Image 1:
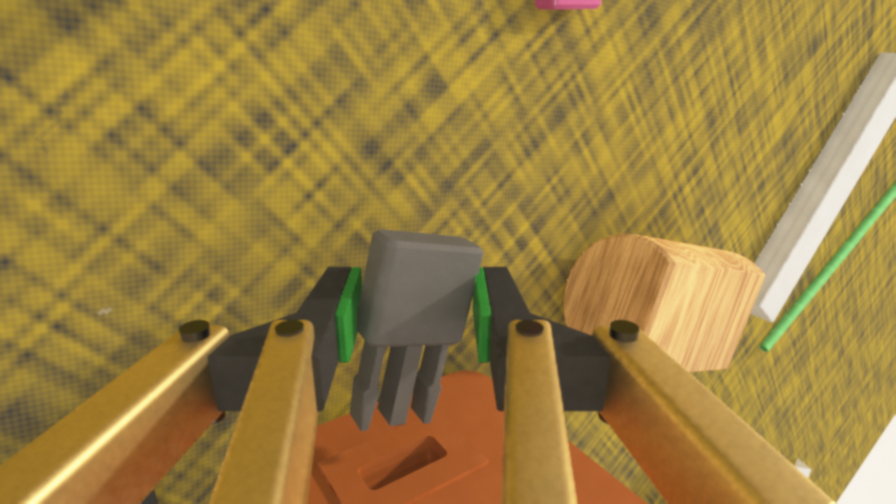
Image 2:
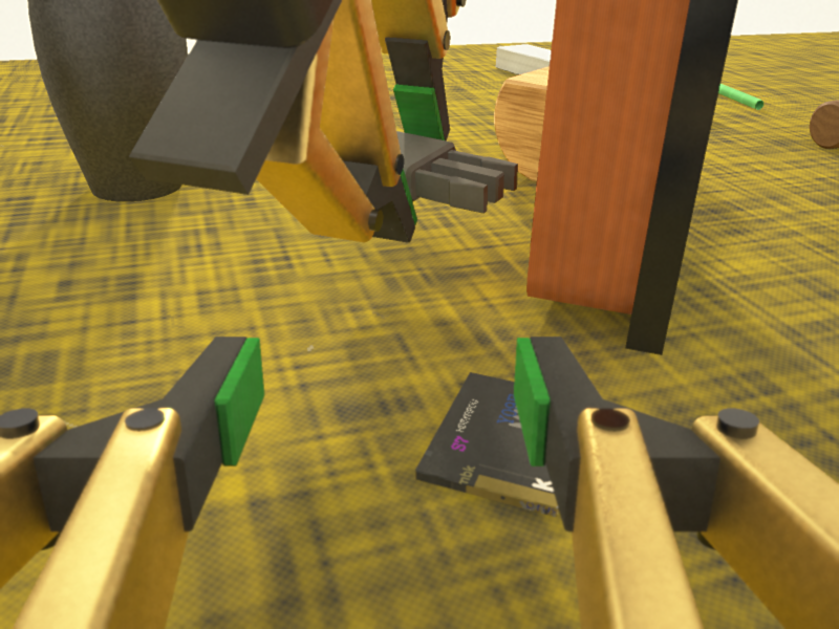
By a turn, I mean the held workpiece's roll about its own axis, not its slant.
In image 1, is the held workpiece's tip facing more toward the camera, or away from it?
away
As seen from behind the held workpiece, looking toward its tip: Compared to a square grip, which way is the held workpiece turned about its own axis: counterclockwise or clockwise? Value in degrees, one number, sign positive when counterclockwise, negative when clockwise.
29
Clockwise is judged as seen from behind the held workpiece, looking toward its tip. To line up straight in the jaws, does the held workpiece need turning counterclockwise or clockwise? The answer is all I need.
clockwise
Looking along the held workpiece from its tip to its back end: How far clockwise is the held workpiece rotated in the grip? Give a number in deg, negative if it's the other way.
29
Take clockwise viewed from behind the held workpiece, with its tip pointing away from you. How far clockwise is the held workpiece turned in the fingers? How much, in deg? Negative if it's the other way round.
-29
